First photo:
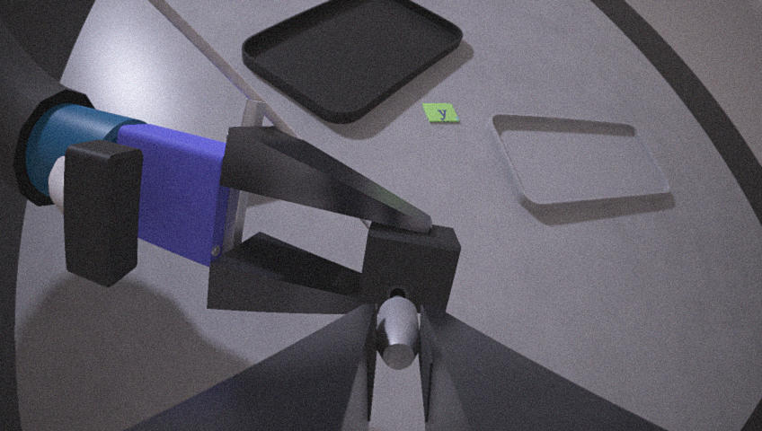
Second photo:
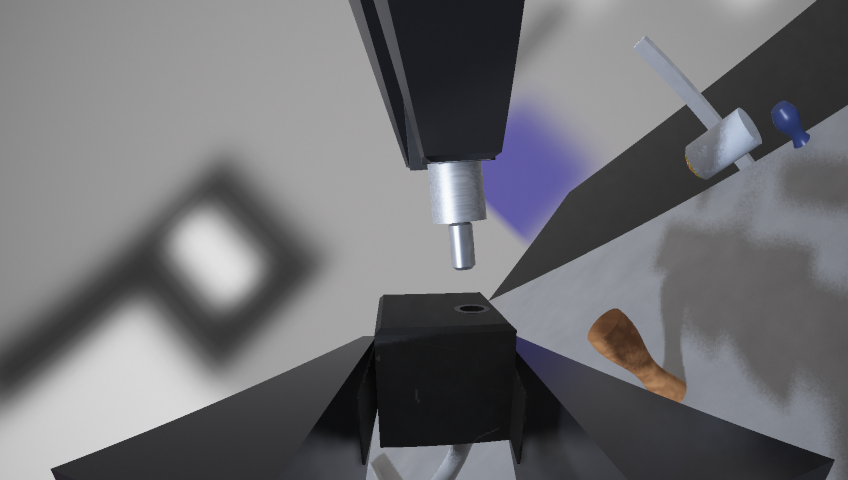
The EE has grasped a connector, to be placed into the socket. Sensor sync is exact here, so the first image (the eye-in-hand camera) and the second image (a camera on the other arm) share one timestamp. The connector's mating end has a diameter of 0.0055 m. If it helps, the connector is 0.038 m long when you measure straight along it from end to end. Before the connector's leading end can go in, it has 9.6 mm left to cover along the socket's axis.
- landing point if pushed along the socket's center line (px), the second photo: (463, 309)
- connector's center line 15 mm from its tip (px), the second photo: (458, 203)
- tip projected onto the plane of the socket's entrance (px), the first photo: (398, 290)
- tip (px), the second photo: (464, 268)
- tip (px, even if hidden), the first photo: (397, 302)
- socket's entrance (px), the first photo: (397, 295)

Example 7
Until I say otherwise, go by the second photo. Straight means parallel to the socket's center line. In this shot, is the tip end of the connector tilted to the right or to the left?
It's tilted to the right.

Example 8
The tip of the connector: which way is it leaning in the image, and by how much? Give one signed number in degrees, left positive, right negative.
-5°
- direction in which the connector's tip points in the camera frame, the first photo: [0.02, -0.16, 0.99]
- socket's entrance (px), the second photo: (471, 308)
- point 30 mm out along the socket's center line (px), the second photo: (472, 179)
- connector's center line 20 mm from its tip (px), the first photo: (398, 327)
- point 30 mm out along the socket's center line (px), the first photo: (395, 337)
